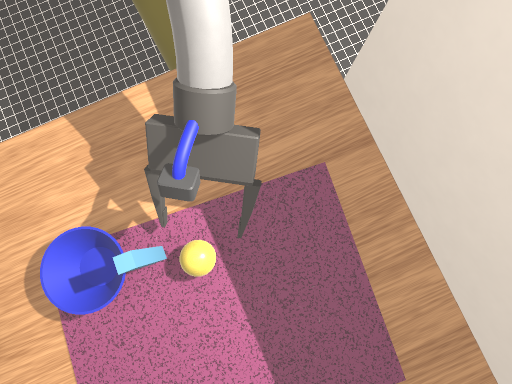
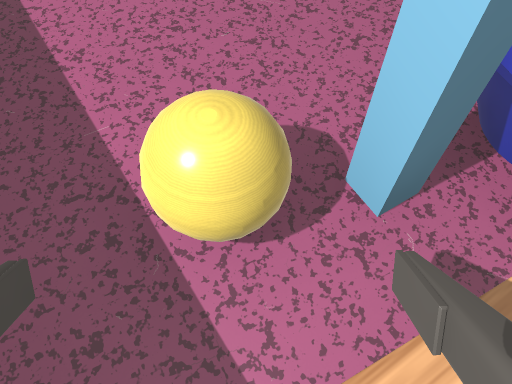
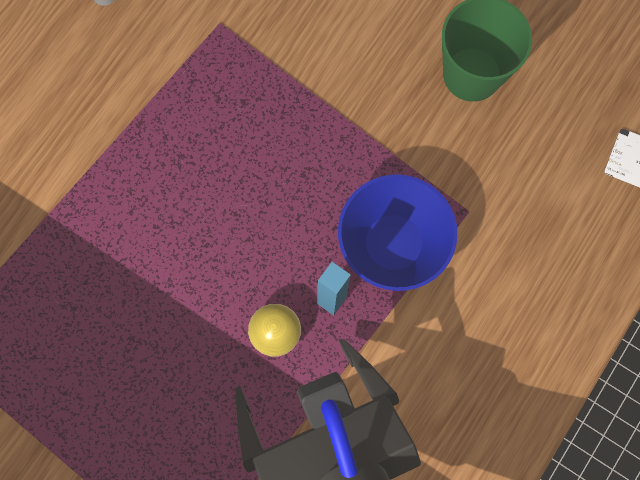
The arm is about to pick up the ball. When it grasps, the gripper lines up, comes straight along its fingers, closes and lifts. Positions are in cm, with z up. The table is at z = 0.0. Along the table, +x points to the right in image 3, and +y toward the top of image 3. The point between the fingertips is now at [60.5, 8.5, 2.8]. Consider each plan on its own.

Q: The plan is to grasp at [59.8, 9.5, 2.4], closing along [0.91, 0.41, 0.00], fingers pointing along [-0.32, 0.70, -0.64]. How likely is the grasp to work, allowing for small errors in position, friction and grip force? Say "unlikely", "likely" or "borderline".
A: unlikely

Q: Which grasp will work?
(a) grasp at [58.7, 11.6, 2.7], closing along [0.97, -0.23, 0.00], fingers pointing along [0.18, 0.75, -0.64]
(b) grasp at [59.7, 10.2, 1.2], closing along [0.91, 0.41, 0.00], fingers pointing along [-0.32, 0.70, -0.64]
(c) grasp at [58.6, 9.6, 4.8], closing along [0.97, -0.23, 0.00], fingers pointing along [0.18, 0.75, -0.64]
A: (a)

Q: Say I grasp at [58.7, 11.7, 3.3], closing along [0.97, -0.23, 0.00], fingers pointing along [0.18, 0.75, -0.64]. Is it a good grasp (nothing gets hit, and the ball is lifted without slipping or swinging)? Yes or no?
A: Yes
